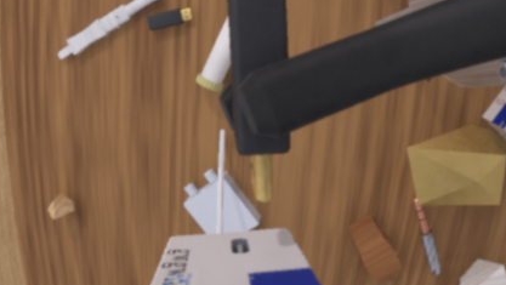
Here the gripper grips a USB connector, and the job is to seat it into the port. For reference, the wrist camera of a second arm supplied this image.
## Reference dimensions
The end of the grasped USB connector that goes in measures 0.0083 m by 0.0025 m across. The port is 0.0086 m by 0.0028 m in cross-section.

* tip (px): (262, 191)
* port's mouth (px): (239, 245)
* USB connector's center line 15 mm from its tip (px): (258, 87)
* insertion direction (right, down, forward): [0.08, 0.99, 0.11]
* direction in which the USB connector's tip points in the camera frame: [0.06, 0.95, 0.31]
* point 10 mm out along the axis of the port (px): (235, 182)

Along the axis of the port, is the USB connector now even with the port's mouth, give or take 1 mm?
no
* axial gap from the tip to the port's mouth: 9.1 mm
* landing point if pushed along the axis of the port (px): (265, 251)

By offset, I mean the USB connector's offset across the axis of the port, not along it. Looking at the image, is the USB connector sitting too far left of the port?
No

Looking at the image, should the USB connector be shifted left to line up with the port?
Yes

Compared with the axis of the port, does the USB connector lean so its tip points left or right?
left

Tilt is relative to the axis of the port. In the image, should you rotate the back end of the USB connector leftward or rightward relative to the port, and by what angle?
Leftward, 2°

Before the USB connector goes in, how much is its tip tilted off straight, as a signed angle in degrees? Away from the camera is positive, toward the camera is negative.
+12°

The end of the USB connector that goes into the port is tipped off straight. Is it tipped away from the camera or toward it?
away

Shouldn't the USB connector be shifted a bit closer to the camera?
No

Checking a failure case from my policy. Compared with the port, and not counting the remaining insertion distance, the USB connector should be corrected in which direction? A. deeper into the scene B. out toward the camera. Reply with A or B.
A

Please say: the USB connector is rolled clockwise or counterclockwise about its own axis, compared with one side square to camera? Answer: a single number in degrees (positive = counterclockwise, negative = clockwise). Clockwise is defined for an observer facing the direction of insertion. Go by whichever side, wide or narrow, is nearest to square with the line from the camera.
5
